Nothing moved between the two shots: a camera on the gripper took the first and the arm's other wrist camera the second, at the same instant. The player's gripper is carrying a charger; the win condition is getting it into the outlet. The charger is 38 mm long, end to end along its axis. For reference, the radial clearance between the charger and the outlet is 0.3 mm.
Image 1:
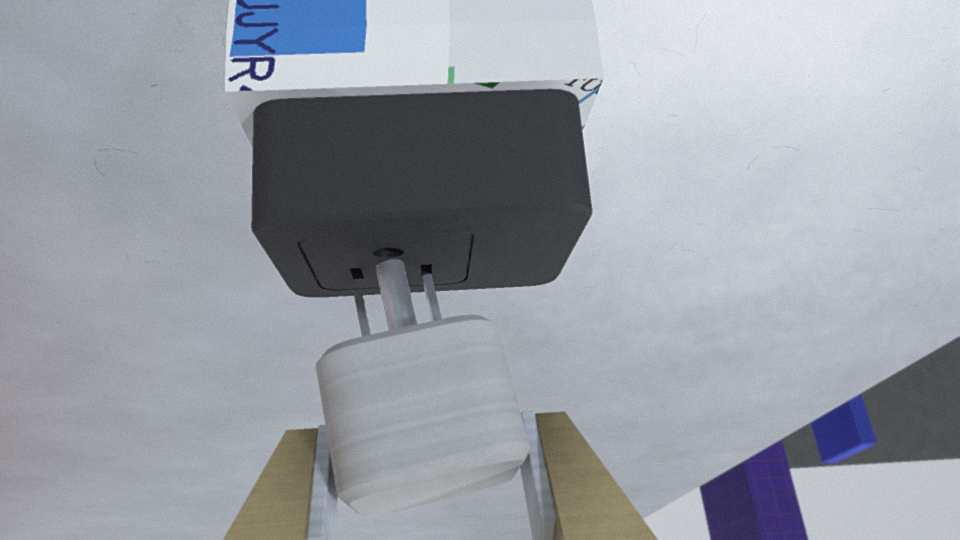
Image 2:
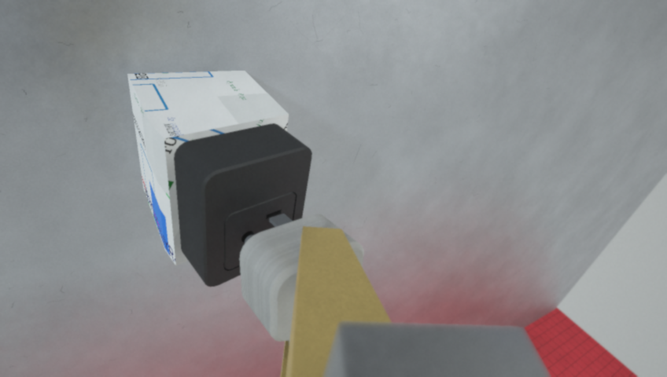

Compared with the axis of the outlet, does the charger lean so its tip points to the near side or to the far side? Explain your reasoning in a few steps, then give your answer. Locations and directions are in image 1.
If it were straight, the charger would be seen about 73° from end-on
It's seen about 68° from end-on
Its back end leans 73 - 68 = 5° to the near side, so its tip points to the far side
Answer: far side

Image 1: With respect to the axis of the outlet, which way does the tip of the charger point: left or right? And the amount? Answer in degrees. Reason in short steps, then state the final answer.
Tip at [391, 275]
30 mm back along its center line: [427, 443]
If it were straight, that would be at [398, 450]
The difference has a component of 29.6 px right
At about 6.16 px/mm, that's 29.6 / 6.16 = 4.8 mm
Its back end leans asin(4.8 / 30) = 9° that way, so its tip points left
Answer: 9 deg left
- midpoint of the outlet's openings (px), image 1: [390, 263]
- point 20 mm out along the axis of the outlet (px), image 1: [394, 375]
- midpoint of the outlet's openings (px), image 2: [261, 231]
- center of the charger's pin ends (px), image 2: [264, 235]
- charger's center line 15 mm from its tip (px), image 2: [284, 255]
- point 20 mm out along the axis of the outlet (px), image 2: [292, 264]
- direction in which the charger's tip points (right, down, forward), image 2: [-0.60, -0.41, 0.69]
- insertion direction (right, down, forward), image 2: [-0.65, -0.52, 0.55]
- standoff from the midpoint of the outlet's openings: 2.4 mm
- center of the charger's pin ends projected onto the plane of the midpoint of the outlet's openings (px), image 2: [260, 231]
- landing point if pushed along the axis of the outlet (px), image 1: [390, 263]
